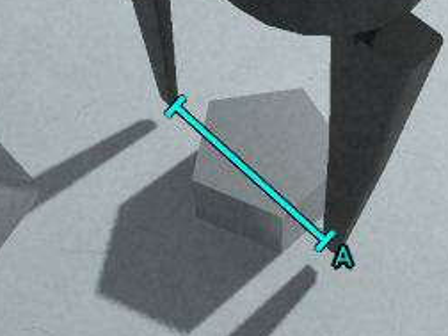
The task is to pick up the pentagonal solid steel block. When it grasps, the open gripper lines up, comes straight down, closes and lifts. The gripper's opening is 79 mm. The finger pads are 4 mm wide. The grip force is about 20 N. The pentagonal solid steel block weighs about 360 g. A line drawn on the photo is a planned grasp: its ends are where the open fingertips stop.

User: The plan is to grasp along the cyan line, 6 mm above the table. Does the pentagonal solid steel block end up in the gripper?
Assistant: Yes
